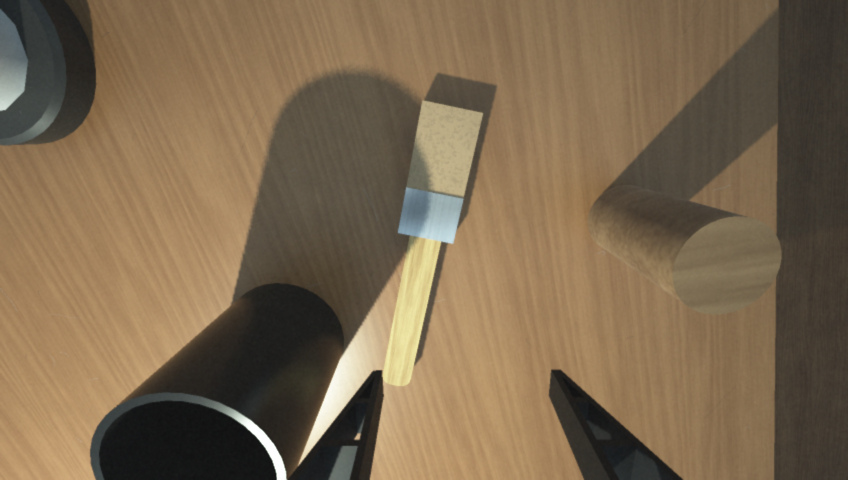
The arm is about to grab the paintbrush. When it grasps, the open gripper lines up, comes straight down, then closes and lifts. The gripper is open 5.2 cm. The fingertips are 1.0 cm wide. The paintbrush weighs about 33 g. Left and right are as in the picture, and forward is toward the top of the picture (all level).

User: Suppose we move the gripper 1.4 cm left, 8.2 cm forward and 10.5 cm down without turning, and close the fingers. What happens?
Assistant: A finger hits the paintbrush on the way in.

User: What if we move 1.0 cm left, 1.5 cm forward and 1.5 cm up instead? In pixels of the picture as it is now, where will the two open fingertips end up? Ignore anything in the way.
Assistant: (336, 373) and (534, 372)

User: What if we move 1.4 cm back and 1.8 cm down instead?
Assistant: (390, 382) and (530, 382)
